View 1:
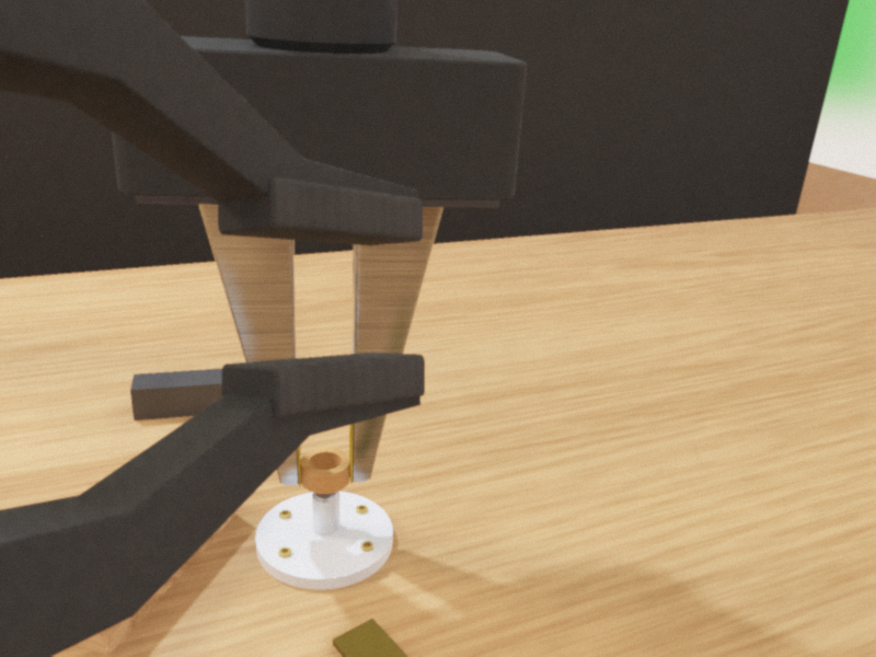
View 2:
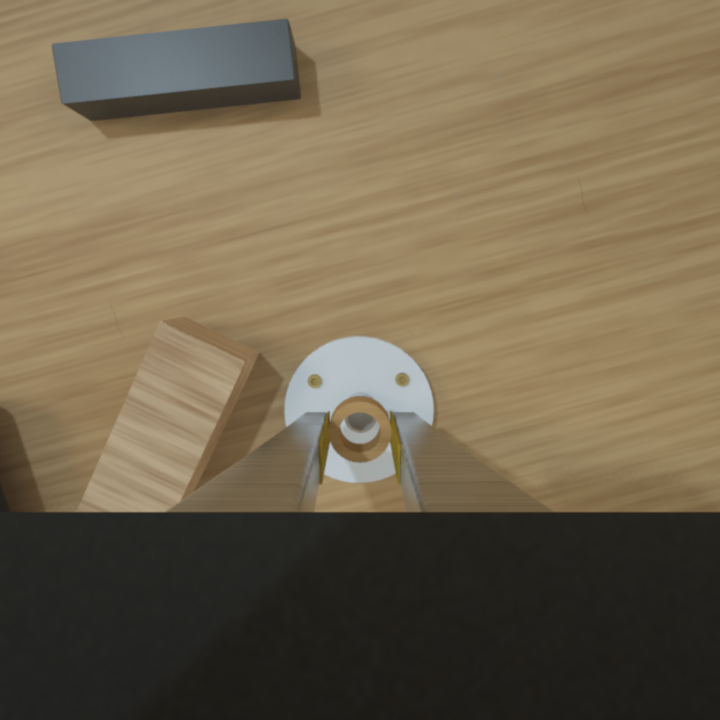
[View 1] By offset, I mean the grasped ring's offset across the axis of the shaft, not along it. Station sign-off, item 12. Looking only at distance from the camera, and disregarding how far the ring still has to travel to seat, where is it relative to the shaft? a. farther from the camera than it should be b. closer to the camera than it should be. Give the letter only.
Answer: b
